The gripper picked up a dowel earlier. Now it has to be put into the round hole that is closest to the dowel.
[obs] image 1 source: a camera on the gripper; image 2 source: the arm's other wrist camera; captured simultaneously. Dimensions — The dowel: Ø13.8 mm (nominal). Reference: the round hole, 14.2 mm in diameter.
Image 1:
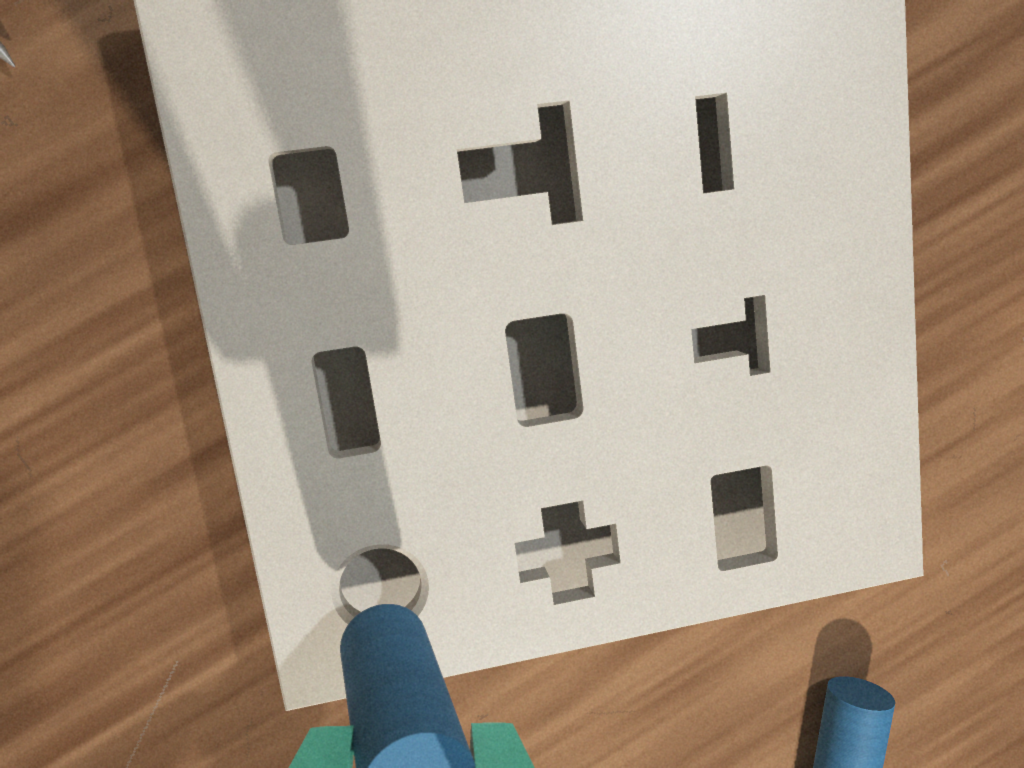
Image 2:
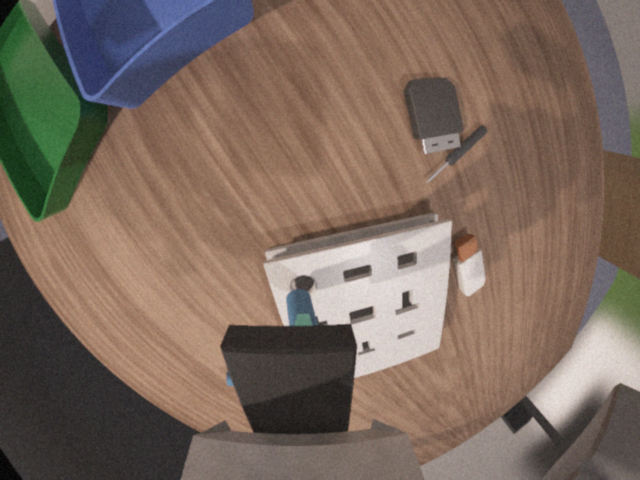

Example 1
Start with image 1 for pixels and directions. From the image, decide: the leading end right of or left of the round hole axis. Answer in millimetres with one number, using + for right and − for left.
0
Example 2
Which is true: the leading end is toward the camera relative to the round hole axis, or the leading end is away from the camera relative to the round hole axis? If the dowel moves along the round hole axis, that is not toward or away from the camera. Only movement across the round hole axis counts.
Away
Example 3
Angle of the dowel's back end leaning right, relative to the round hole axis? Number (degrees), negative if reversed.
6
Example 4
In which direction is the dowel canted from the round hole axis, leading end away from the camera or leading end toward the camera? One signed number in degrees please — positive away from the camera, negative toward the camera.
1
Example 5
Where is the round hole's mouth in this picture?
(380, 589)
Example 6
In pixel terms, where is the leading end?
(384, 644)
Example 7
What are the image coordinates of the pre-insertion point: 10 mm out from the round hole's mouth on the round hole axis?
(381, 616)
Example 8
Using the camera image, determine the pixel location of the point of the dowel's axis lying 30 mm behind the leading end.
(411, 753)
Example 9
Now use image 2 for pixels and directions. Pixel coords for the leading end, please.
(298, 298)
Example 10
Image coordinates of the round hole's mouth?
(303, 286)
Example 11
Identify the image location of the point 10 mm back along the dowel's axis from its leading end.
(300, 310)
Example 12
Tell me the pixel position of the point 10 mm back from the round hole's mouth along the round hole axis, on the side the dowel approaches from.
(305, 295)
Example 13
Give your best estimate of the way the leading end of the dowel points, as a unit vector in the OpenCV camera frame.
[-0.23, -0.43, 0.87]
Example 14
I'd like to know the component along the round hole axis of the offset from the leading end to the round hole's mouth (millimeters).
12 mm
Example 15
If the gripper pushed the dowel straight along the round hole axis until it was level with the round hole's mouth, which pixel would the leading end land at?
(296, 287)
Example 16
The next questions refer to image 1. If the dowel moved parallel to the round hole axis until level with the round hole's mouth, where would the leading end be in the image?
(383, 612)
